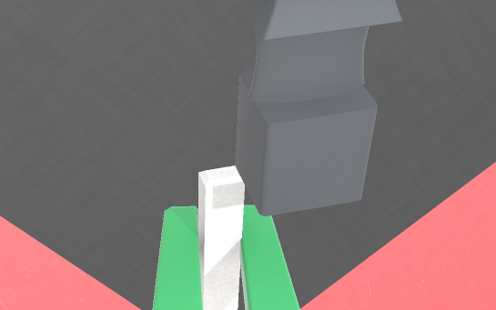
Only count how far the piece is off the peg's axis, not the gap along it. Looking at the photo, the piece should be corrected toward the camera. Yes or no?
No

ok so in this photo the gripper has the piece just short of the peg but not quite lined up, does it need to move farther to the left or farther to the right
farther to the left
